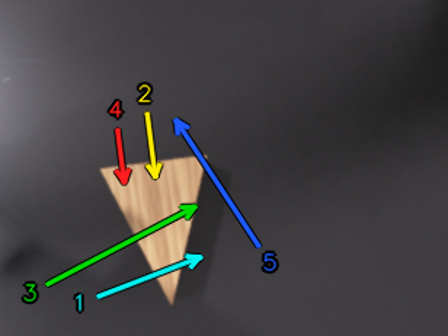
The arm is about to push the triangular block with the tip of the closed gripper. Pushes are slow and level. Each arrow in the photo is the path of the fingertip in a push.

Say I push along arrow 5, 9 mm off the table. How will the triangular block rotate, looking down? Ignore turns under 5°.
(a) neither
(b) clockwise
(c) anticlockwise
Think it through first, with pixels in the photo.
The push goes from [258, 245] to [176, 120].
In the photo, it goes mostly up.
The center of mass is at [160, 210].
The push's line passes right of the center of mass.
Pushing up, right of the center of mass, turns it counterclockwise.
Answer: c
